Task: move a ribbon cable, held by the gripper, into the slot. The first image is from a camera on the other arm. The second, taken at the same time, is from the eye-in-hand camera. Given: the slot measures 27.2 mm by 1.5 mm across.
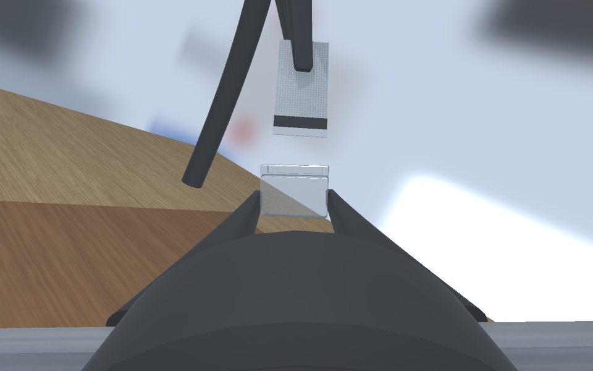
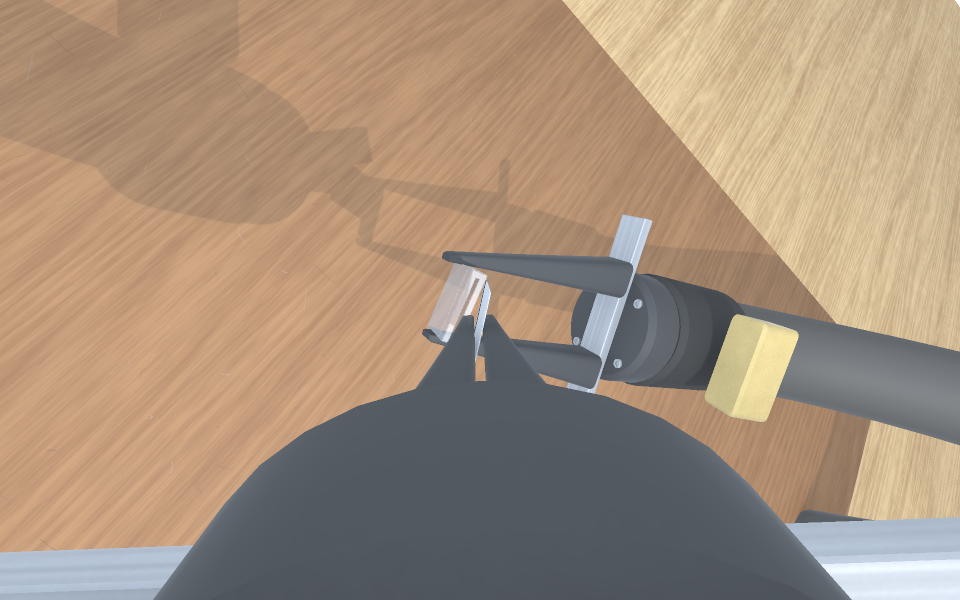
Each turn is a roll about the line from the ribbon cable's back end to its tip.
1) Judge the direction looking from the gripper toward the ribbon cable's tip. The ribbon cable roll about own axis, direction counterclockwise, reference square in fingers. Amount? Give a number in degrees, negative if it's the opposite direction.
-15
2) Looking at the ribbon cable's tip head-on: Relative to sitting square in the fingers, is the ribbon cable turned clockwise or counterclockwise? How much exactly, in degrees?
counterclockwise, 15°
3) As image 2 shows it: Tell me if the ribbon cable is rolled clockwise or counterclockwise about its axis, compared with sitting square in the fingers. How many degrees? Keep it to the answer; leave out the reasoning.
clockwise, 15°
